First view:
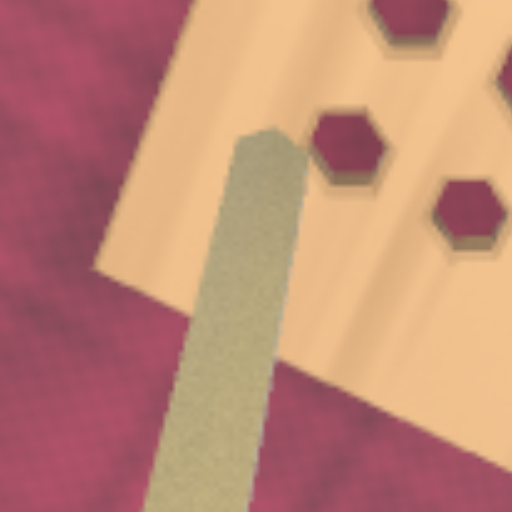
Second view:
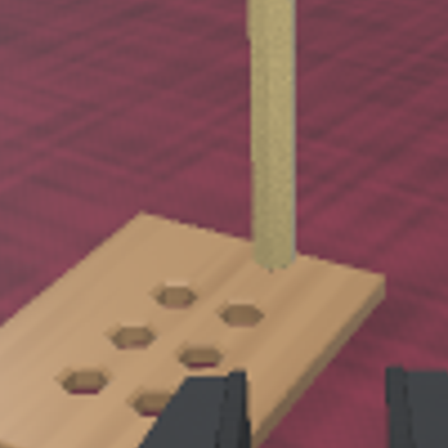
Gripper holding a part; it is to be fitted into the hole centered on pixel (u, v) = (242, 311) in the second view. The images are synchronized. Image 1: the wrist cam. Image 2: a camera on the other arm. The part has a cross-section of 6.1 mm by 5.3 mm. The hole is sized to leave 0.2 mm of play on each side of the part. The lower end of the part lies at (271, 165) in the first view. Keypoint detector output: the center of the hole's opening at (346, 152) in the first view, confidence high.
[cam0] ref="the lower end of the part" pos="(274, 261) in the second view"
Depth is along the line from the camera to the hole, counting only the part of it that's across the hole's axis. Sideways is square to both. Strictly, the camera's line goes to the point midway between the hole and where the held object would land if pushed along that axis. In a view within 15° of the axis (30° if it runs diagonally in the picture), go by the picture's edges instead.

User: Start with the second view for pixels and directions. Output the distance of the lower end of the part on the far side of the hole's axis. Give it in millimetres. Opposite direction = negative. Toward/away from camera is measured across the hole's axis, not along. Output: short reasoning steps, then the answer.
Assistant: The second view: tip at (274, 261), hole at (242, 311)
The first view: tip at (271, 165), hole at (346, 152)
Let g be the gap along the axis, d the offset away from the second view's camera, and s the offset to the right in the second view
s ≈ 4.6 mm
In the second view it looks 6.9 mm out along the axis: 0.84 g + 0.54 d - 0.01 s = 6.9
In the first view it looks 2.4 mm out along the axis: 0.34 g + 0.9 d + 0.27 s = 2.4
Solving: g = 9.8 mm, d = -2.4 mm
So: -2.4
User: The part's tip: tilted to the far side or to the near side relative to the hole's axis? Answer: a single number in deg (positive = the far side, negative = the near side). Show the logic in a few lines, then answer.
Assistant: If it were straight, the part would be seen about 59° from end-on
It's seen about 62° from end-on
Its tail end leans 62 - 59 = 3° to the far side, so its tip points to the near side
So: -3
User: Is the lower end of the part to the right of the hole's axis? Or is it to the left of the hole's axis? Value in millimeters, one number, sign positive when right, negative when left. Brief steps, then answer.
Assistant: Tip at (274, 261), hole at (242, 311)
Gap along the axis ≈ 9.7 mm
Pushed straight in, it lands at (274, 320)
Its miss has a component of 32.5 px right
Scale that way ≈ 7.04 px/mm
Offset = 32.5 / 7.04 = 4.6 mm
So: 4.6
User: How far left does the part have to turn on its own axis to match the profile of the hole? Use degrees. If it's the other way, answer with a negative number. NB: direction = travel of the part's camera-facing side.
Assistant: 15
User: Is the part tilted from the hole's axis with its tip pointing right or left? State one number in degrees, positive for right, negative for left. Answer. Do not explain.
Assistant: 1
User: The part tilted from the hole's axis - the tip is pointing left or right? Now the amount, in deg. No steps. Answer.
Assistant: right, 1 deg
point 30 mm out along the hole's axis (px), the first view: (313, 308)
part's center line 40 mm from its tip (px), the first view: (213, 436)
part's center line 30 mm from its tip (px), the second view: (272, 57)
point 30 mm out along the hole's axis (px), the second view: (240, 122)
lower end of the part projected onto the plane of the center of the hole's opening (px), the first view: (284, 121)
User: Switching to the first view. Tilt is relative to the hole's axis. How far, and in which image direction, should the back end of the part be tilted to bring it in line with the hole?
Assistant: 2° to the left
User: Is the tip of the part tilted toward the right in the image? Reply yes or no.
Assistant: no
